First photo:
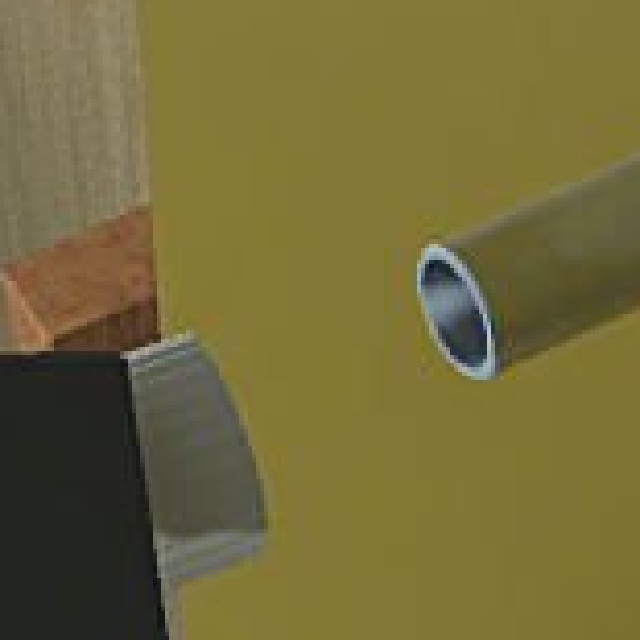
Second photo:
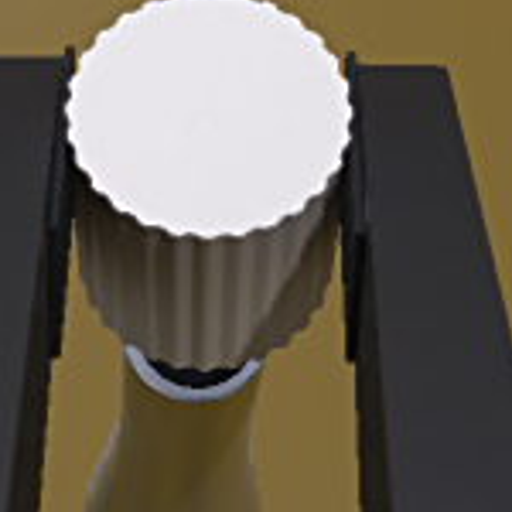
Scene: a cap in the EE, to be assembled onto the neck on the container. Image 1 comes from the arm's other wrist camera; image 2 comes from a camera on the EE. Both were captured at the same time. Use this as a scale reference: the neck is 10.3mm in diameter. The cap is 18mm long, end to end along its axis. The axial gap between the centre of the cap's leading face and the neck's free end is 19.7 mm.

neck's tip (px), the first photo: (454, 314)
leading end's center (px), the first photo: (222, 444)
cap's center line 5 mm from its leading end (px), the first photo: (155, 469)
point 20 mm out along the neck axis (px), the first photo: (207, 426)
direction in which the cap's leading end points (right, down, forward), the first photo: [0.93, -0.34, 0.11]
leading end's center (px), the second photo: (205, 253)
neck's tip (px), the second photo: (196, 331)
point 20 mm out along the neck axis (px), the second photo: (210, 227)
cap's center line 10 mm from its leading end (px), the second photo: (207, 176)
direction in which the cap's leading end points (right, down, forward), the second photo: [-0.02, 0.52, 0.85]
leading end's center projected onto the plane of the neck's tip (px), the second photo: (192, 353)
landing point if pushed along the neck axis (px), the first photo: (466, 333)

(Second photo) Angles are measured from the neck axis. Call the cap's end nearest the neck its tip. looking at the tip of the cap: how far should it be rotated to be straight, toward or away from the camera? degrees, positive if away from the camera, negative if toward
+5.8°

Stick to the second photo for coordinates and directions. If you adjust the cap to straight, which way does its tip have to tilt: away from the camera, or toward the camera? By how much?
Away from the camera, 5.8 degrees

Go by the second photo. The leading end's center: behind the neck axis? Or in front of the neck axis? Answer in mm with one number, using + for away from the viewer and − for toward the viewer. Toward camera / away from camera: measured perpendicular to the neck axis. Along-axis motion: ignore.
-1.7

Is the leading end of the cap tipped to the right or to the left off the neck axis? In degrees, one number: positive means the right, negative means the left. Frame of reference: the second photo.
2.8

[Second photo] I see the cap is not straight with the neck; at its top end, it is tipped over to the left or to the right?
It is tipped to the left.
